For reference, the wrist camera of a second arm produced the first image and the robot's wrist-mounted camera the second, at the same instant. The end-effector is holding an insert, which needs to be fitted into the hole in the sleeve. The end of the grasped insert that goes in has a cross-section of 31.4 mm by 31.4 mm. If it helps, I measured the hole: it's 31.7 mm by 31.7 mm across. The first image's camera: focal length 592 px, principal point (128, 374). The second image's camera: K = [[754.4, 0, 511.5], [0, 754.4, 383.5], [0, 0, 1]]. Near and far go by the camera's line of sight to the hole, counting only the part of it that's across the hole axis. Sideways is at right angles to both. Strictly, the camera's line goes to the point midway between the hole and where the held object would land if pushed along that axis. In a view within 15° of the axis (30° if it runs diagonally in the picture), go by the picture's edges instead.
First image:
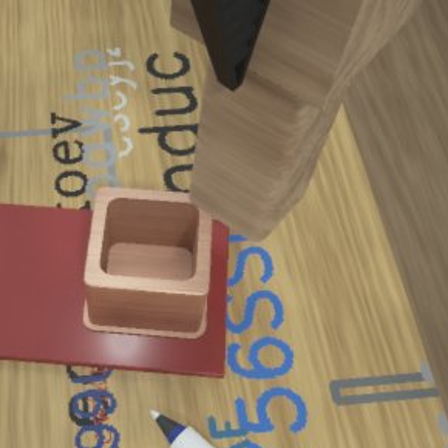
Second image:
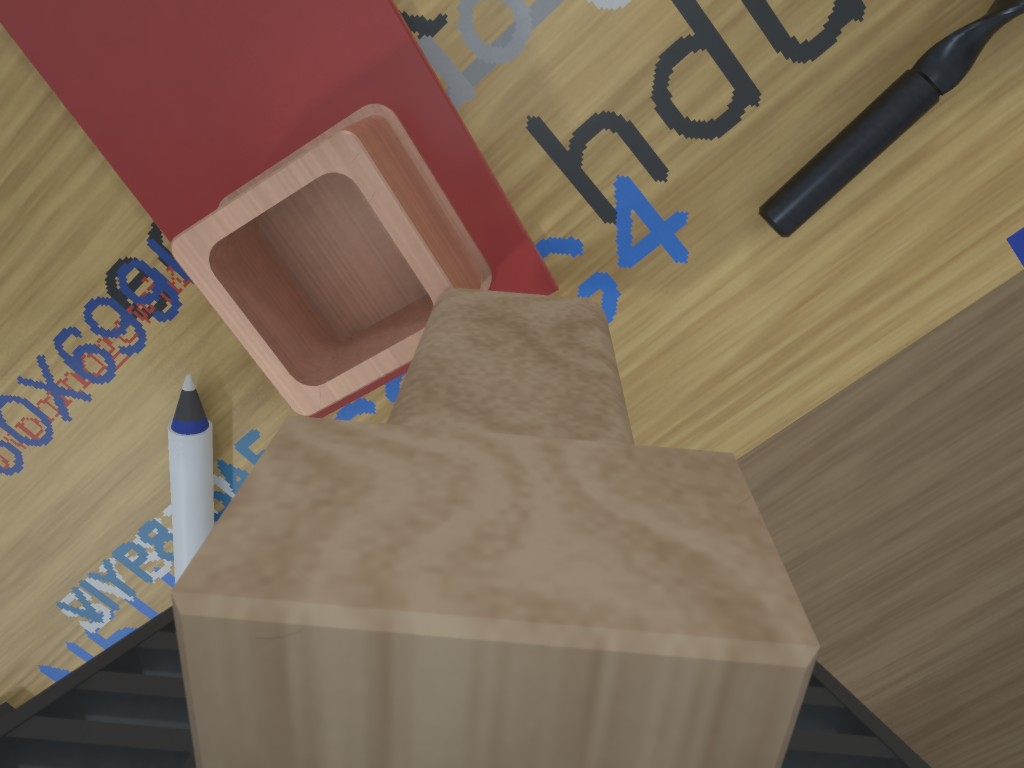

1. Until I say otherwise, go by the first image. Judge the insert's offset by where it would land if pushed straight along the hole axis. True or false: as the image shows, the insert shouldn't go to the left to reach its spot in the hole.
False
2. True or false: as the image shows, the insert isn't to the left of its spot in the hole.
True
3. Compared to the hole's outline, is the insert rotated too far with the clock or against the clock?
with
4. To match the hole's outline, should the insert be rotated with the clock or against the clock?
against
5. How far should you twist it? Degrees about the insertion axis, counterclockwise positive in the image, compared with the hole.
+34.6
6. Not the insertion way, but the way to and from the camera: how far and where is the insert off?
24 mm too far from the camera
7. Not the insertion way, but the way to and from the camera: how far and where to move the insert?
24 mm closer to the camera
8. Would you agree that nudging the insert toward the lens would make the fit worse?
No
